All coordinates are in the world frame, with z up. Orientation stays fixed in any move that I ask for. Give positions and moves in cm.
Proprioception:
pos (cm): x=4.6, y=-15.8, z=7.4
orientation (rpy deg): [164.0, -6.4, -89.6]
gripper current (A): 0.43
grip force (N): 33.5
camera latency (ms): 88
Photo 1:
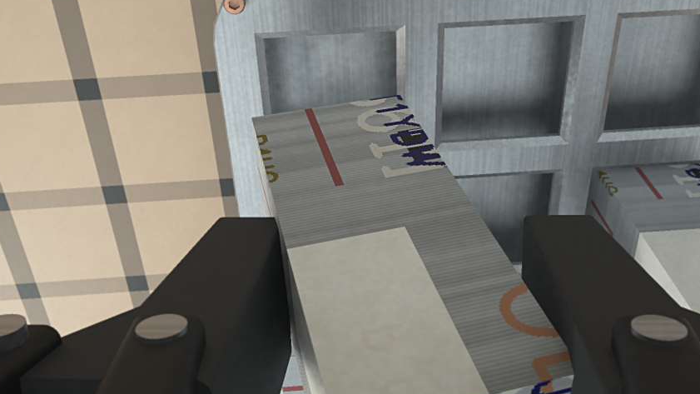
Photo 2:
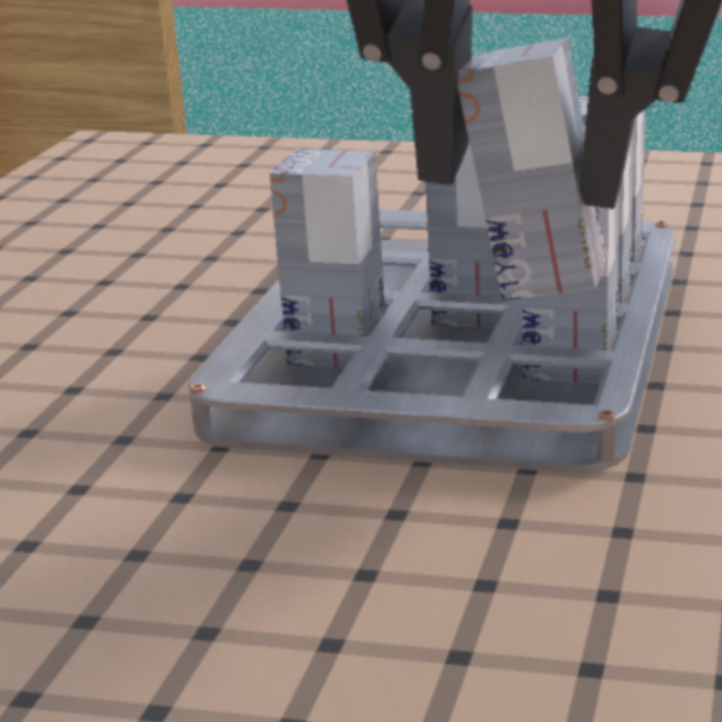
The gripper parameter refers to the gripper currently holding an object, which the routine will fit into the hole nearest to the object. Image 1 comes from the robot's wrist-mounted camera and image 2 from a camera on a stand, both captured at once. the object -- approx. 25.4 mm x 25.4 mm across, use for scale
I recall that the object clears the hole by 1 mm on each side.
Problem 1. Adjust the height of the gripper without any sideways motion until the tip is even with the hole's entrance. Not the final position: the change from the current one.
x=0.0, y=0.0, z=-3.1
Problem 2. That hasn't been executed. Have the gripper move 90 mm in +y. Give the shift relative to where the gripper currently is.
x=0.0, y=9.0, z=0.0
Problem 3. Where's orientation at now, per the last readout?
[164.0, -6.4, -89.6]
